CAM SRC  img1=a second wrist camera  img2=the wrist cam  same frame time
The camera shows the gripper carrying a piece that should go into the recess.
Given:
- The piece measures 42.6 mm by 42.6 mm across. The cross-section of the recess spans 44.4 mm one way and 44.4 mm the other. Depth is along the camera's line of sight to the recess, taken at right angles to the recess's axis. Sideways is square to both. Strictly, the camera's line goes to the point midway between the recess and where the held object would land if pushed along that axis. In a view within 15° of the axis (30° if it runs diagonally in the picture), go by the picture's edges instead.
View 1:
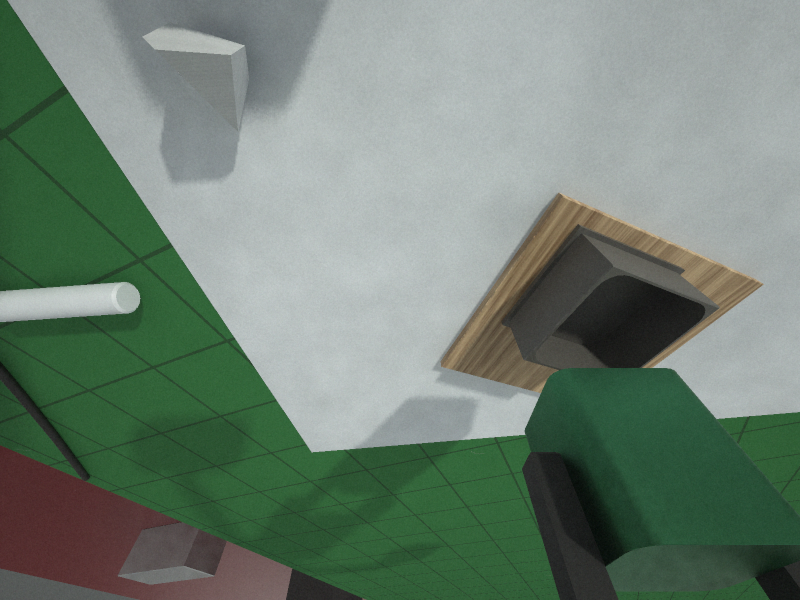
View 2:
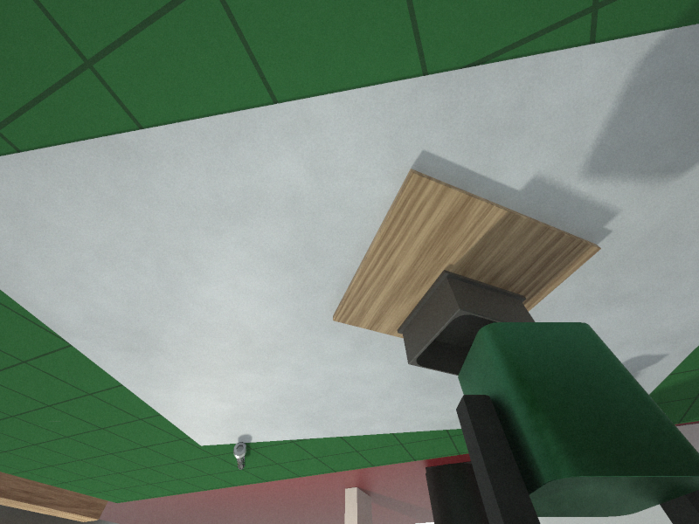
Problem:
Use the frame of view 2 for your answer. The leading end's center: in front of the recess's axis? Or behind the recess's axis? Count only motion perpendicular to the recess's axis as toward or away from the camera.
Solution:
in front
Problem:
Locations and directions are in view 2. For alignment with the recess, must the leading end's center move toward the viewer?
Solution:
no
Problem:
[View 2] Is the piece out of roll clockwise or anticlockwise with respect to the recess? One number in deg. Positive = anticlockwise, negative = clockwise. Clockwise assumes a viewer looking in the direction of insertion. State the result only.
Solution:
21
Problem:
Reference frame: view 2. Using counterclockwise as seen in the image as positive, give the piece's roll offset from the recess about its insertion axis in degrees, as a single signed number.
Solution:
21
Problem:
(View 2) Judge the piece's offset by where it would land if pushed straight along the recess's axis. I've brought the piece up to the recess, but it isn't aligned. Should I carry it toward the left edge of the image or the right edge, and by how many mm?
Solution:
The left edge, 17.3 mm
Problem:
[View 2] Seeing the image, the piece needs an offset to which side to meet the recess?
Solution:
The left
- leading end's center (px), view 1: (593, 406)
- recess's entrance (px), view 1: (615, 336)
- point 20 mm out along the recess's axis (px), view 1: (649, 380)
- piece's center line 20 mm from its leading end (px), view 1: (623, 462)
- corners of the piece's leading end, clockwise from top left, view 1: (552, 367), (684, 367), (626, 437), (521, 437)
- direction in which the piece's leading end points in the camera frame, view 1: [0.00, -0.62, 0.79]
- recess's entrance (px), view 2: (471, 349)
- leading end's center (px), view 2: (518, 355)
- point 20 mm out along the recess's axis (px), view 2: (487, 388)
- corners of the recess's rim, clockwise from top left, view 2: (460, 311), (538, 334), (480, 379), (411, 364)
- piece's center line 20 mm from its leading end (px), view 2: (544, 404)
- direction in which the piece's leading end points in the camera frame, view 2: [0.00, -0.62, 0.79]
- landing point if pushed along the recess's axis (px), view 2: (501, 324)
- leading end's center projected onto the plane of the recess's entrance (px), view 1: (574, 371)
